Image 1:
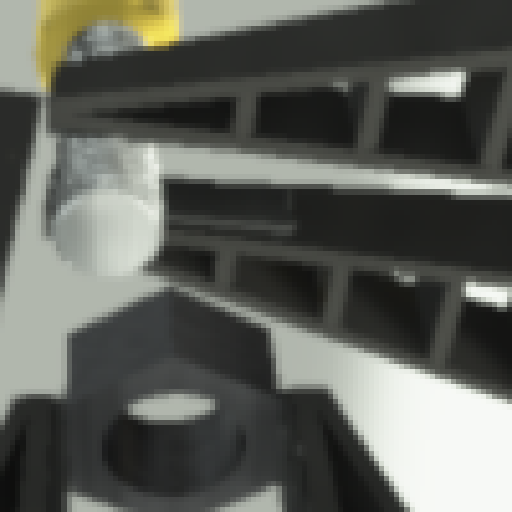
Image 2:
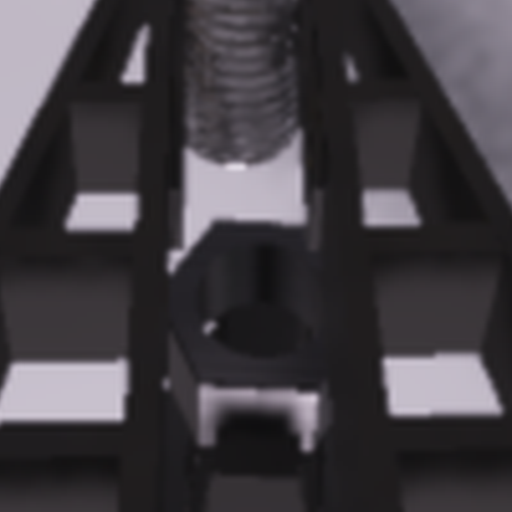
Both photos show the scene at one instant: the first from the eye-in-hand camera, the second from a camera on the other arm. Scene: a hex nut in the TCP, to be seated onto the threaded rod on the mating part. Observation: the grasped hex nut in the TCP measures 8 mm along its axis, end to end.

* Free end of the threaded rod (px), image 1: x=107, y=236
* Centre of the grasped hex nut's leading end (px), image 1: x=169, y=372
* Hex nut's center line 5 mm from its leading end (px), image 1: x=171, y=415
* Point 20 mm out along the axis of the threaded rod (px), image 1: x=106, y=389
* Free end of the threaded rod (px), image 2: x=237, y=123
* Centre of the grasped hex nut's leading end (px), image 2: x=262, y=297
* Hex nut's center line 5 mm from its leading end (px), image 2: x=260, y=334
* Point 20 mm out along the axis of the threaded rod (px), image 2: x=233, y=279
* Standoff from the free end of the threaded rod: 15.3 mm
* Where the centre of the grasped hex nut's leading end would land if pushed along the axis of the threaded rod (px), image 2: x=267, y=175
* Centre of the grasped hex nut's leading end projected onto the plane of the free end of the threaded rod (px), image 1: x=163, y=258

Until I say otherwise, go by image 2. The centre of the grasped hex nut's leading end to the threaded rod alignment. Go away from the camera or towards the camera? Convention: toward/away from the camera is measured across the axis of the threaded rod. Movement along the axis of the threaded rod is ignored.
Away

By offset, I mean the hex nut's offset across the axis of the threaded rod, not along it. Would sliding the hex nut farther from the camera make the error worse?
No

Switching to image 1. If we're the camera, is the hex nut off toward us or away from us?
away from us

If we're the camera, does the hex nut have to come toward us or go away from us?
toward us
